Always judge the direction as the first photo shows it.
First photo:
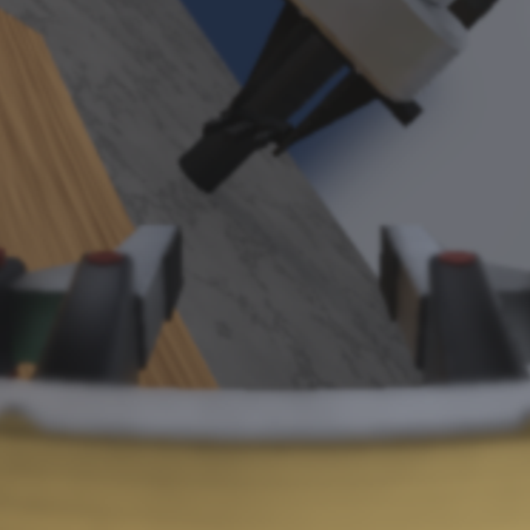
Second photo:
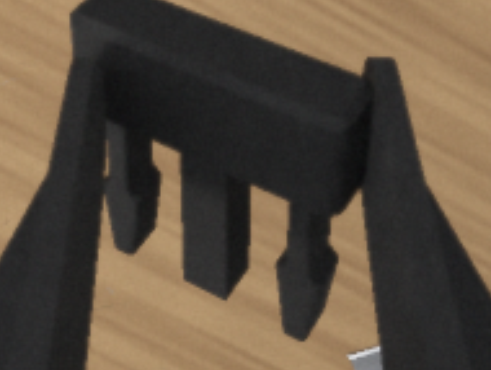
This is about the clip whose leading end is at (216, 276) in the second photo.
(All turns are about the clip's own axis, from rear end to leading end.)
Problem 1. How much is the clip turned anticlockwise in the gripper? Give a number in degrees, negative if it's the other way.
31

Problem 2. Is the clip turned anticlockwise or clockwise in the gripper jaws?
Anticlockwise
